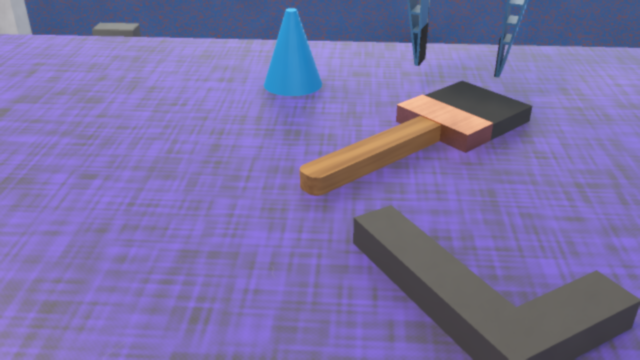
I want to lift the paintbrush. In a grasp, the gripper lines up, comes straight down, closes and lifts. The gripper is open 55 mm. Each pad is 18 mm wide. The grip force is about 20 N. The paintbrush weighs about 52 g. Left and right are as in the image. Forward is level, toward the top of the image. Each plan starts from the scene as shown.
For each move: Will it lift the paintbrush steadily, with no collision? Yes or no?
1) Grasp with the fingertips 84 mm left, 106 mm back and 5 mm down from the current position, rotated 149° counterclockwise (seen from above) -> No
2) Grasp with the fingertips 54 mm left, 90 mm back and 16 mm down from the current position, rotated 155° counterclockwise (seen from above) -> Yes
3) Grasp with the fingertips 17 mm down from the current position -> No
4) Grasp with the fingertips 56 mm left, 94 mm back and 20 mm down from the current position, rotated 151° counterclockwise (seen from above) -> Yes
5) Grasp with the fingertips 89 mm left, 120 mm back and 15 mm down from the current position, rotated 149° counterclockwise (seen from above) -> Yes
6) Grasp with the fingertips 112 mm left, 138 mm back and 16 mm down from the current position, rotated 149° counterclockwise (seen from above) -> Yes
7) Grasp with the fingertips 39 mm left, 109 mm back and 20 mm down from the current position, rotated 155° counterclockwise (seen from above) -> No
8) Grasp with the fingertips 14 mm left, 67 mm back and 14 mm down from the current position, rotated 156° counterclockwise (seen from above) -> No
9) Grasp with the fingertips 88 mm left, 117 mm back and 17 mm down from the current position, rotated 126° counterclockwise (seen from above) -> Yes
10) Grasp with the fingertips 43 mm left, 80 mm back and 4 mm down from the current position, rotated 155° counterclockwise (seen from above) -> No
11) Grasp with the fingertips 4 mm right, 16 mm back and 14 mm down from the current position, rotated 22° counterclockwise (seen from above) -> No
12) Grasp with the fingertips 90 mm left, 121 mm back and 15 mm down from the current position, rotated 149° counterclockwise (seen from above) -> Yes
